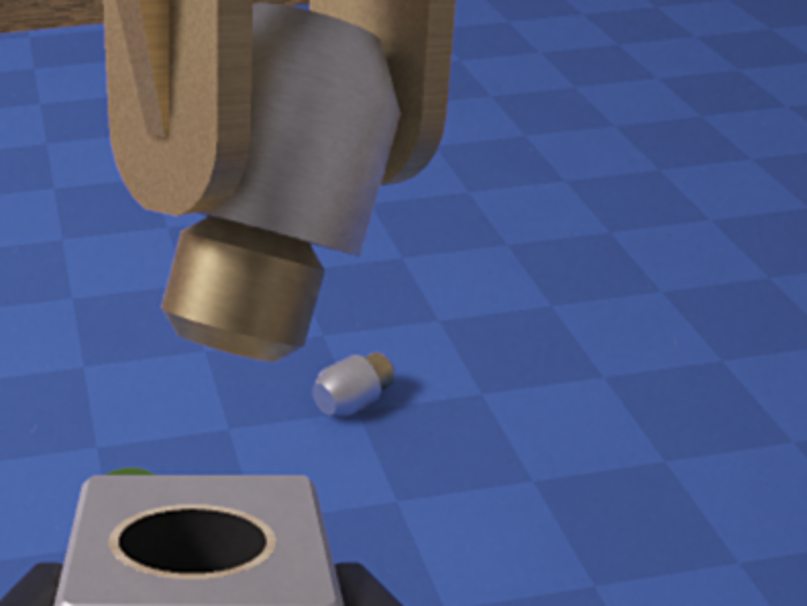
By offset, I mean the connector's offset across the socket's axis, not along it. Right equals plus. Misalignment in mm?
4 mm
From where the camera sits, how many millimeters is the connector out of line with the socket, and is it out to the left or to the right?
4 mm, to the right
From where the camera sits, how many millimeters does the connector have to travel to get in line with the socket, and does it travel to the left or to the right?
4 mm, to the left
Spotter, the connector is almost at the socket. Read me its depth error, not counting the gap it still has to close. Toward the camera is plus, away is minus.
-4 mm
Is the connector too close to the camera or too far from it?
Too far
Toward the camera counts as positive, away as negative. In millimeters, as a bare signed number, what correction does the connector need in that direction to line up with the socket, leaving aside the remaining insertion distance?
4
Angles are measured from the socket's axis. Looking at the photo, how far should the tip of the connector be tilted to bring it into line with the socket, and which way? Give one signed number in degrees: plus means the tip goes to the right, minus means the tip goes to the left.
15°
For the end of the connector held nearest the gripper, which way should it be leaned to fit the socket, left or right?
left
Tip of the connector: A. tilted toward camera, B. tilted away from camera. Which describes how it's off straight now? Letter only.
A
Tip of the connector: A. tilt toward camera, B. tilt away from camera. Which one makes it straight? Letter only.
B
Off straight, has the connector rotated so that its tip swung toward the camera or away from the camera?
Toward the camera
